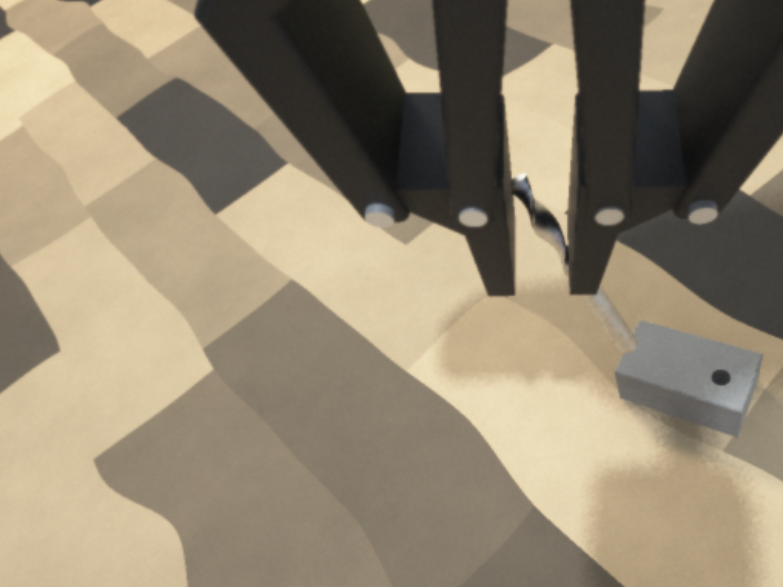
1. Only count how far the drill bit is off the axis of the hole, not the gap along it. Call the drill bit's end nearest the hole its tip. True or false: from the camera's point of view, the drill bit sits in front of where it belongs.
True

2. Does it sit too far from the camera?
No.

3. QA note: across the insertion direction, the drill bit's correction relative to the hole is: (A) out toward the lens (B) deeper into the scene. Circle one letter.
B

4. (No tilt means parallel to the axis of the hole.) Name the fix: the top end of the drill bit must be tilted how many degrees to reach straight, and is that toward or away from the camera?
5 degrees toward the camera

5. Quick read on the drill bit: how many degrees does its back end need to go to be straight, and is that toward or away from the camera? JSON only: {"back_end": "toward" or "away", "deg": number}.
{"back_end": "toward", "deg": 5}

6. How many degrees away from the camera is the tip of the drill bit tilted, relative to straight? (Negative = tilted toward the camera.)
-5°

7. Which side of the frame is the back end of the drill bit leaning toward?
Left

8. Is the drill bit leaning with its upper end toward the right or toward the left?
Its upper end is leaning toward the left.

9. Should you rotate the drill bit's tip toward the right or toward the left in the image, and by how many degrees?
Toward the left, 18°

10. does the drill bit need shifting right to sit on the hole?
yes

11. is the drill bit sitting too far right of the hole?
no

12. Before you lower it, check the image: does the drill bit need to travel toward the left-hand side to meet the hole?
No
